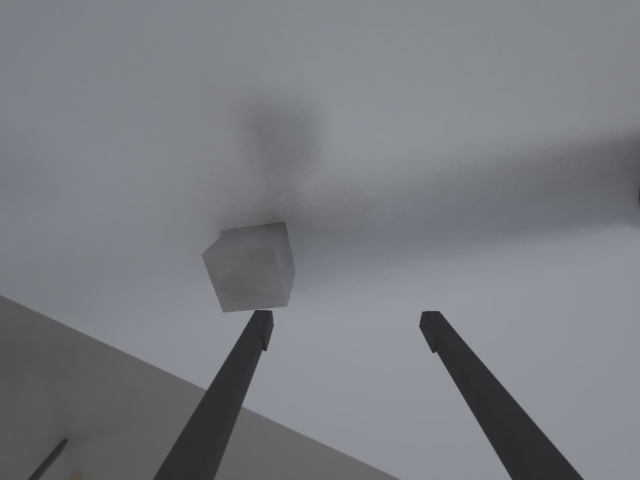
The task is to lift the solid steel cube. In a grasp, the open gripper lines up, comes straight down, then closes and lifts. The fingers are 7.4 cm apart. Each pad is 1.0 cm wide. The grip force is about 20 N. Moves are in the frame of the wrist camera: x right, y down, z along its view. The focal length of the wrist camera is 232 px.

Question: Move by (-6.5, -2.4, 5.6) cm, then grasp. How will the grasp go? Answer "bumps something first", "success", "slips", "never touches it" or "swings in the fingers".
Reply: success

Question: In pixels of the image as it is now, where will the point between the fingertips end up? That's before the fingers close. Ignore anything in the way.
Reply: (250, 260)

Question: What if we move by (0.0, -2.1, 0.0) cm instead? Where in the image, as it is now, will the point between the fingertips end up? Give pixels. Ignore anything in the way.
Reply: (346, 276)

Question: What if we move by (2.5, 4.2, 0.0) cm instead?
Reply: (395, 400)
